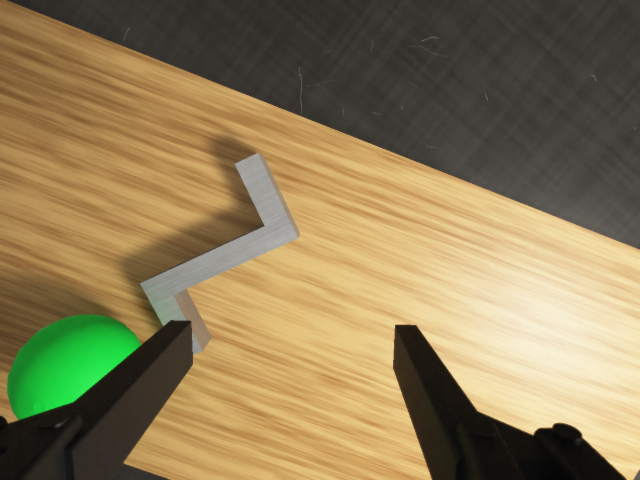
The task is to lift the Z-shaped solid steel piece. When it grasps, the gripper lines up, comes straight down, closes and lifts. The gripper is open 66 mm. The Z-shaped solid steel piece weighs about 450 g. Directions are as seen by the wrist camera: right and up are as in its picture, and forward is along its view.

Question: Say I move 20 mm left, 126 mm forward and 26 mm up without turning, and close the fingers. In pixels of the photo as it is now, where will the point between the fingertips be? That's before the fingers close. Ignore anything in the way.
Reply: [275, 252]

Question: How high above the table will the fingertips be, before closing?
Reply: 6 mm

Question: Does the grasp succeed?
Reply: No.

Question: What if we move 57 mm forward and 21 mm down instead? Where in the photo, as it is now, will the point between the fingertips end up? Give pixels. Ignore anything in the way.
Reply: [301, 357]

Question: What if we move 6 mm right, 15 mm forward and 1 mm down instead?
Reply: [312, 337]

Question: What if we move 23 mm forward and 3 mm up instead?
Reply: [295, 322]
